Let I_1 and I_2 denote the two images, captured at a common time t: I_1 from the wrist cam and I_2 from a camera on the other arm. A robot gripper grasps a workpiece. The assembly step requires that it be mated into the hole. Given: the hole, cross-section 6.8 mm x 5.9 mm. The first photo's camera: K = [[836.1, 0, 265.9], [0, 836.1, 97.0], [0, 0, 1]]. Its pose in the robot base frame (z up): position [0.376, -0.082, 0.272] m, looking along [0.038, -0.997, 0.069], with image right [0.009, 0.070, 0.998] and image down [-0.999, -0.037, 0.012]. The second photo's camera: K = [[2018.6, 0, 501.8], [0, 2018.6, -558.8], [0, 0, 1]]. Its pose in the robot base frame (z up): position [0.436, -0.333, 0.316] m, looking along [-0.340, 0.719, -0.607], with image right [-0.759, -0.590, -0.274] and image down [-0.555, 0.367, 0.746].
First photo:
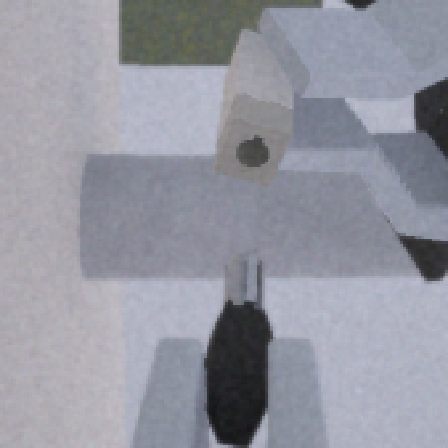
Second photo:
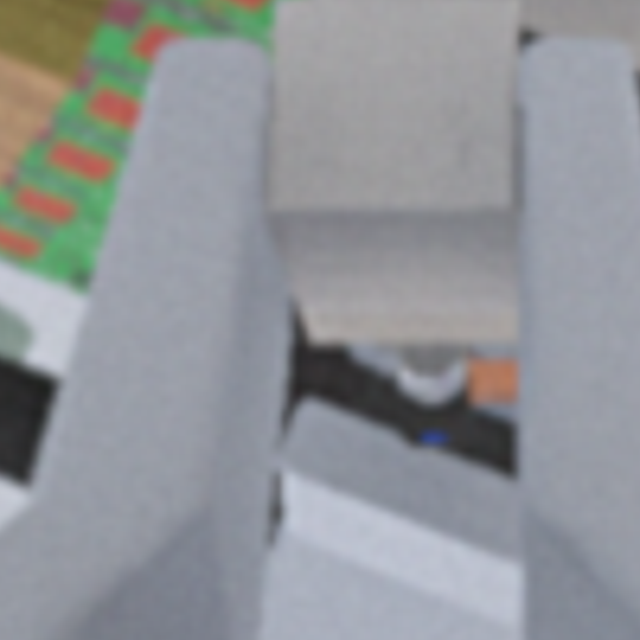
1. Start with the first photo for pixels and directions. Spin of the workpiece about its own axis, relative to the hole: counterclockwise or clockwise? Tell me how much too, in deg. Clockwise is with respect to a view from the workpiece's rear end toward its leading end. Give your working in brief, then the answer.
Across its leading end, its midline runs from [226, 261] to [263, 271]
Matched to the hole, that would run from [226, 261] to [263, 271]
So it's rolled about 0°
Final answer: 0°
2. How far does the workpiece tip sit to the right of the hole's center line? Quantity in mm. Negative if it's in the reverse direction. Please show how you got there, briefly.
Leading end at [245, 266], hole at [252, 153]
Gap along the axis ≈ 26.3 mm
Pushed straight in, it lands at [252, 153]
Its miss has a component of 0.0 px right
Scale that way ≈ 5.86 px/mm
Offset = 0.0 / 5.86 = 0.0 mm
Final answer: 0.0
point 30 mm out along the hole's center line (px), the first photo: [244, 285]
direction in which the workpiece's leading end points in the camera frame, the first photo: [0.02, -0.56, 0.83]
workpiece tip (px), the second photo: [428, 338]
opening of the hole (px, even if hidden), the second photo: [416, 249]
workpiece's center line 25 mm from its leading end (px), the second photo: [437, 400]
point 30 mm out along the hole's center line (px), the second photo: [430, 348]
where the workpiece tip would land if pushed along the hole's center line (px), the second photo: [415, 249]
